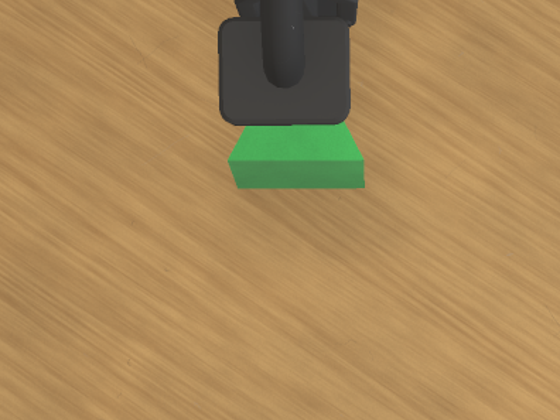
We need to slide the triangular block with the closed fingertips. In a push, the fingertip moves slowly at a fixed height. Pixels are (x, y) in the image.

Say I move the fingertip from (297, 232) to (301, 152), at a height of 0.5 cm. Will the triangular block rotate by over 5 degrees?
No
